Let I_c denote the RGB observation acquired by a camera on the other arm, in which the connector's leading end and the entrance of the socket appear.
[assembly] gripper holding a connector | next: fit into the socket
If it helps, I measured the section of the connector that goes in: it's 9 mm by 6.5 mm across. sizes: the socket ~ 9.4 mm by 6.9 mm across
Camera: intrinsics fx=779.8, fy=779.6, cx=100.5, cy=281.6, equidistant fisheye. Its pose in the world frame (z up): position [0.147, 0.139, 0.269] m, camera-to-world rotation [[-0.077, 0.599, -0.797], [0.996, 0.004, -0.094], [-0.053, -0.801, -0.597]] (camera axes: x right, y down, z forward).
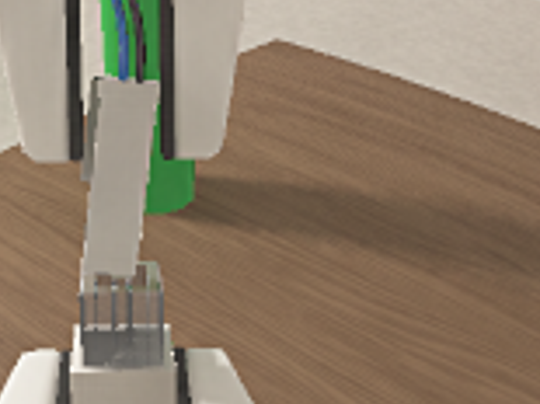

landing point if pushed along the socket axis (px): x=111, y=288
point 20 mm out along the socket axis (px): x=117, y=125

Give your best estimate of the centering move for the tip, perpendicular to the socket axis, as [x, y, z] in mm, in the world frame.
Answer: [-4.7, 1.0, -1.5]

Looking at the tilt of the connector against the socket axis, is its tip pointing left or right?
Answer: left

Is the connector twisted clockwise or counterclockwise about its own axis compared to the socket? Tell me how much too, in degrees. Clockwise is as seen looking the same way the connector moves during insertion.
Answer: 4° clockwise

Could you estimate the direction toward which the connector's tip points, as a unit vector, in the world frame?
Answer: [0.32, -0.13, -0.94]
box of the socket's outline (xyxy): [94, 264, 148, 287]

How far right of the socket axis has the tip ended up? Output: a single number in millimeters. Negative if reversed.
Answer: -1.4

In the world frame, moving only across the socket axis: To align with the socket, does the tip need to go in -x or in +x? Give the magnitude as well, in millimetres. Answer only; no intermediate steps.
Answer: 4.7 mm -x

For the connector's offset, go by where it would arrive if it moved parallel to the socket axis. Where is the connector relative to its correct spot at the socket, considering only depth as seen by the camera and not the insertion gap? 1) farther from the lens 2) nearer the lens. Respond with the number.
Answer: 2
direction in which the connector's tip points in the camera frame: [-0.11, 0.94, 0.32]
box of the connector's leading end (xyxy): [80, 252, 137, 279]

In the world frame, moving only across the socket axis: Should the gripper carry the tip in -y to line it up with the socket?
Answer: no
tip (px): x=110, y=265
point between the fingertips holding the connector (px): x=122, y=157

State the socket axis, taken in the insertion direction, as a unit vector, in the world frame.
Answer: [0.31, 0.00, -0.95]
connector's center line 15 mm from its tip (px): x=124, y=147
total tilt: 8°
